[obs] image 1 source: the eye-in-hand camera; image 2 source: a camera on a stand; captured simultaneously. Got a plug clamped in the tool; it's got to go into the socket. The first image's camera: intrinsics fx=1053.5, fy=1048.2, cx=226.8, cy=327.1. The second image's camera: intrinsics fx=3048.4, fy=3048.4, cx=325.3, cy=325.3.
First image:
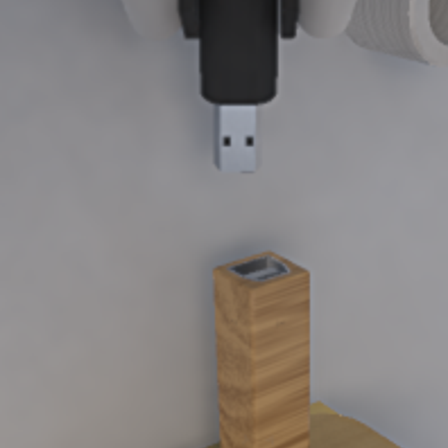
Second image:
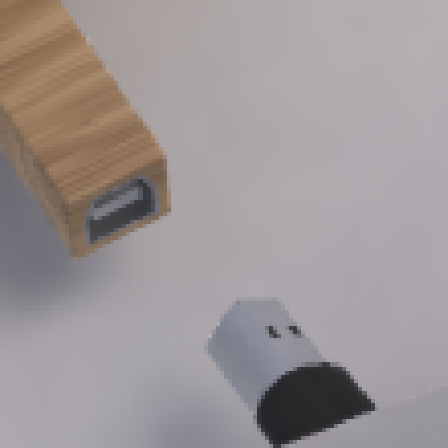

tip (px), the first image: (238, 164)
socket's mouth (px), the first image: (261, 269)
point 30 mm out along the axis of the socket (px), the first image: (257, 105)
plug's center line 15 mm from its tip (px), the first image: (238, 77)
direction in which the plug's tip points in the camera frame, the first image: [0.00, 0.84, 0.54]
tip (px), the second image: (243, 321)
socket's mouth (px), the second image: (120, 208)
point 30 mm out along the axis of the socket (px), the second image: (250, 402)
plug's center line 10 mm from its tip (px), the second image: (290, 382)
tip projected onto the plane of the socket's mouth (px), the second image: (153, 190)
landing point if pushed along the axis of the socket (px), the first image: (241, 276)

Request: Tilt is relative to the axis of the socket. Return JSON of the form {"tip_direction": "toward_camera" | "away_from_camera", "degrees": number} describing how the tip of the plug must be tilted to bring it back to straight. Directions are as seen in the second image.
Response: {"tip_direction": "toward_camera", "degrees": 5}

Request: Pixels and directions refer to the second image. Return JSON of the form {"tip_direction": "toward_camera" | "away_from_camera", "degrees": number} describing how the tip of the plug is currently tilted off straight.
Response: {"tip_direction": "away_from_camera", "degrees": 5}

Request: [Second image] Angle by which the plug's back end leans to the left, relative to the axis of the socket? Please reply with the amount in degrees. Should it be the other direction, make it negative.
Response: -3

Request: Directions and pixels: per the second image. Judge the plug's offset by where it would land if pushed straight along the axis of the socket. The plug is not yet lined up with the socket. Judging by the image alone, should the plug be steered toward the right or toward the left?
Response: Toward the left

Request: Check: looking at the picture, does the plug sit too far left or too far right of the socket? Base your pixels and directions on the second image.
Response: Too far right

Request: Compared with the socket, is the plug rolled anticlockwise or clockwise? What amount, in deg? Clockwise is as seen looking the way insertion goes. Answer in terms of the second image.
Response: 36 deg clockwise
